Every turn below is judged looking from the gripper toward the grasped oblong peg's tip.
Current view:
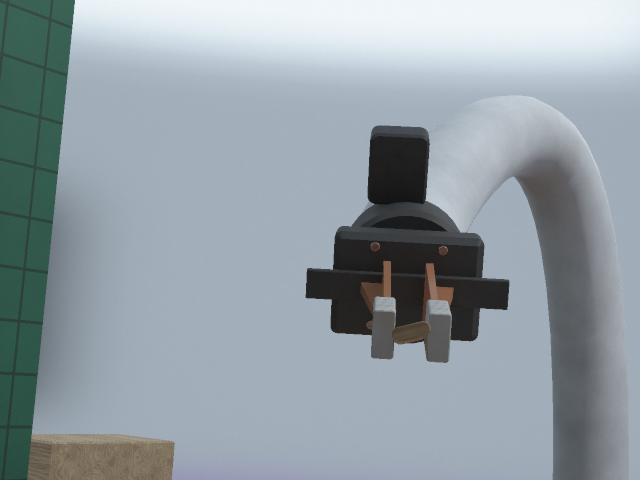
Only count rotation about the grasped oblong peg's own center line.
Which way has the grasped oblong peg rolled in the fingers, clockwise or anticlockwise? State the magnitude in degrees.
17° clockwise
